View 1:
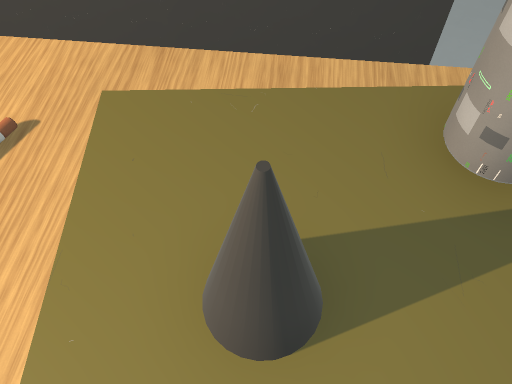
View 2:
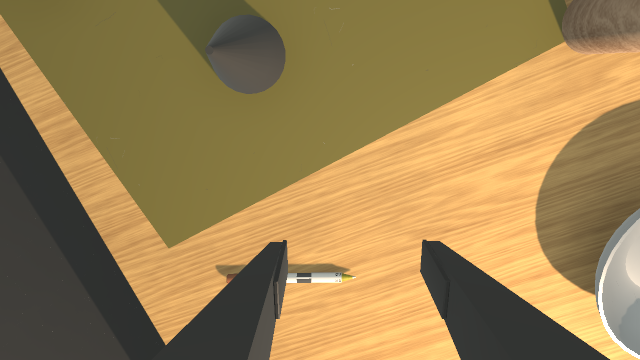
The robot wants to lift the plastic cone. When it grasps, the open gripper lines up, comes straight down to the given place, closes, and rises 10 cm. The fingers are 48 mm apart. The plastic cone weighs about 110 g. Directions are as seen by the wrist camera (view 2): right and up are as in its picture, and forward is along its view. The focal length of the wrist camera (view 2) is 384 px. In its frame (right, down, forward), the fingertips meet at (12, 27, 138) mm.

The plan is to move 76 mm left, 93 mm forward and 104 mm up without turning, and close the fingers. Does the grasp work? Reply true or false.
true

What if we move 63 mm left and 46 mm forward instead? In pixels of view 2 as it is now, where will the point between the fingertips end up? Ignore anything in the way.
(214, 236)

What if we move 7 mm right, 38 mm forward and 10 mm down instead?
(362, 260)

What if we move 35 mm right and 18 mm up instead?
(452, 205)

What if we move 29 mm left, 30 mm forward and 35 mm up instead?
(281, 162)
